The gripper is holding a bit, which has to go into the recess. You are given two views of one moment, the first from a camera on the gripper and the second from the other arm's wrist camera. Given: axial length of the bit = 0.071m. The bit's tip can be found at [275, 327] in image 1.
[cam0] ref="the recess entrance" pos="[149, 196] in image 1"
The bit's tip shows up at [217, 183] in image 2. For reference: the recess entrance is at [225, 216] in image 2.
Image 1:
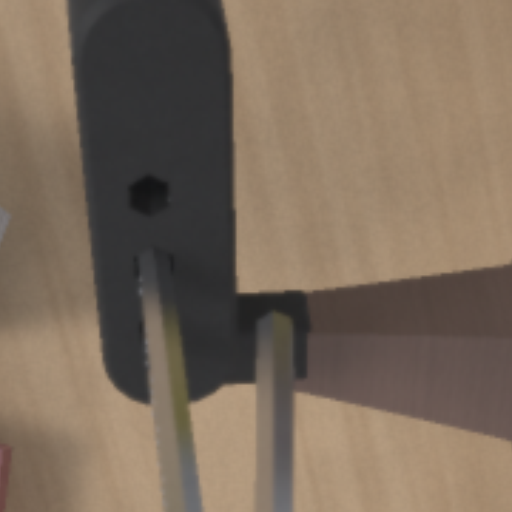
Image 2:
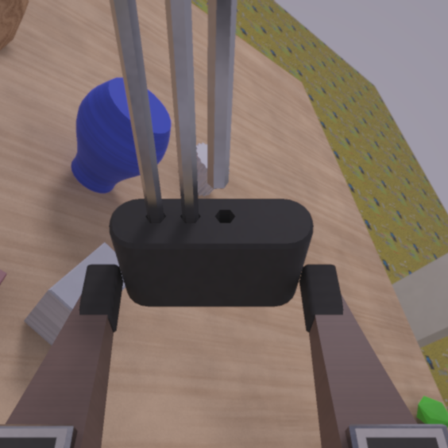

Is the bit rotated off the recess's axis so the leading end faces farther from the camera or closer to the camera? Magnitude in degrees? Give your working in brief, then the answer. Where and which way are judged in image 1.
Leading end at [275, 327]
20 mm back along its center line: [275, 472]
If it were straight, that would be at [302, 473]
The difference has a component of 4.0 px closer to the camera
At about 9.35 px/mm, that's 4.0 / 9.35 = 0.4 mm
Its tail end leans asin(0.4 / 20) = 1° that way, so its leading end points farther from the camera
Answer: 1 degree farther

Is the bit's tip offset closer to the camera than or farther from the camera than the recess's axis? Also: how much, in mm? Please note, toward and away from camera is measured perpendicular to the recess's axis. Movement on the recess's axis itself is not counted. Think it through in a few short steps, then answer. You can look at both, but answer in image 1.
Image 1: leading end at [275, 327], recess at [149, 196]
Image 2: leading end at [217, 183], recess at [225, 216]
Let g be the gap along the axis, d the offset away from image 1's camera, and s the offset to the right in image 1
s ≈ 9.7 mm
In image 1 it looks 12.0 mm out along the axis: 0.52 g + 0.85 d - 0.05 s = 12.0
In image 2 it looks 5.4 mm out along the axis: 0.67 g - 0.11 d - 0.73 s = 5.4
Solving: g = 19.1 mm, d = 3.0 mm
Answer: 3.0 mm farther

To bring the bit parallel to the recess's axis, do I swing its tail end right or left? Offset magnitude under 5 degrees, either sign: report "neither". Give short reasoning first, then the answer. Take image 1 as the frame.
Leading end at [275, 327]
20 mm back along its center line: [275, 472]
If it were straight, that would be at [302, 473]
The difference has a component of 27.4 px left
At about 11.94 px/mm, that's 27.4 / 11.94 = 2.3 mm
Its tail end leans asin(2.3 / 20) = 7° that way, so its leading end points right
Answer: Right

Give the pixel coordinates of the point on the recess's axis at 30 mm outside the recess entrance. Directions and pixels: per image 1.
[174, 394]

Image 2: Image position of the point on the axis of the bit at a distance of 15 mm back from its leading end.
[220, 98]

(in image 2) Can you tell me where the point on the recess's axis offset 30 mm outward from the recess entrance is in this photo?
[230, 89]

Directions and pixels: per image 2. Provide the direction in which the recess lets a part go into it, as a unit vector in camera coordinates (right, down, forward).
[0.00, 0.55, 0.84]

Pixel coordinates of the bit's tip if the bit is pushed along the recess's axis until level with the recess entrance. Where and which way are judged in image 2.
[216, 252]

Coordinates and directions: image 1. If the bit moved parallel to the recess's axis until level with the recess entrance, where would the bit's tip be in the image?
[252, 207]

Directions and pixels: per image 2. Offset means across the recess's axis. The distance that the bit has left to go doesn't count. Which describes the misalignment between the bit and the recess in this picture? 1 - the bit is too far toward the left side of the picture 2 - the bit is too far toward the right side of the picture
1
